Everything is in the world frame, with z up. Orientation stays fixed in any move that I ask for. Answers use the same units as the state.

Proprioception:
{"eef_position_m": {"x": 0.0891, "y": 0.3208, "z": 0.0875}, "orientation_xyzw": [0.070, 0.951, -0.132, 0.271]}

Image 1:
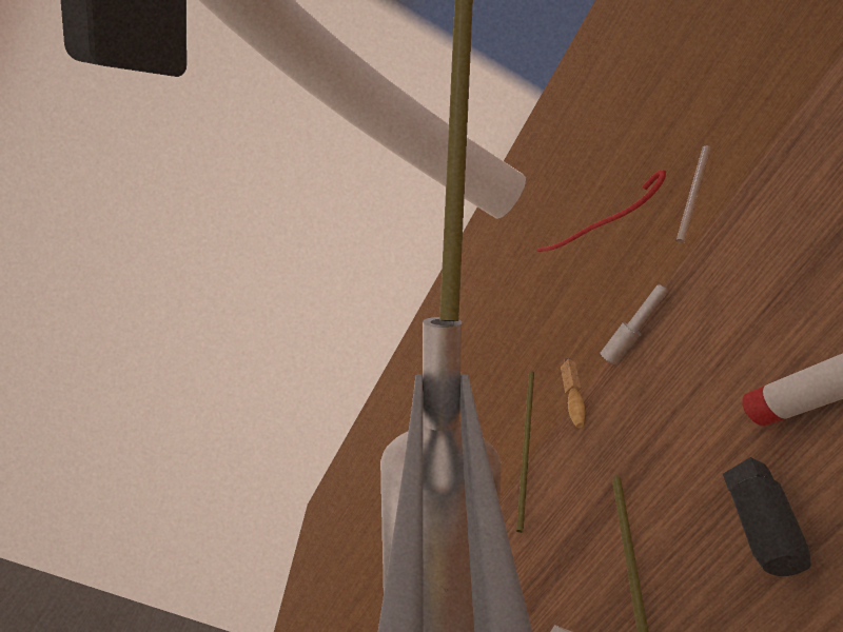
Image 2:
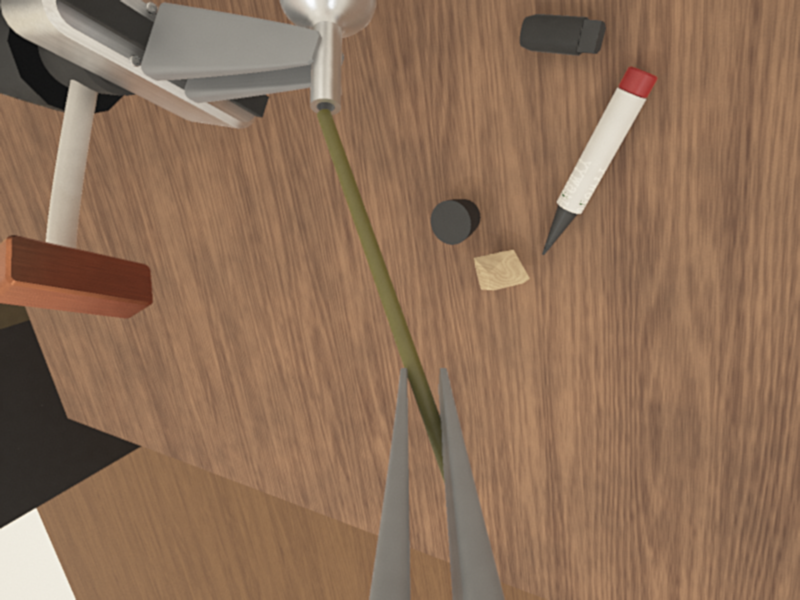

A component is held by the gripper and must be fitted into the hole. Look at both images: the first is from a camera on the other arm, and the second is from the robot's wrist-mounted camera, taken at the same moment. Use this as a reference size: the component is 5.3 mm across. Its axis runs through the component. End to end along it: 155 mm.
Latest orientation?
[0.070, 0.951, -0.132, 0.271]
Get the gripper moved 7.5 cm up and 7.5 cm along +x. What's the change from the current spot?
{"x": 0.0750, "y": 0.0000, "z": 0.0750}
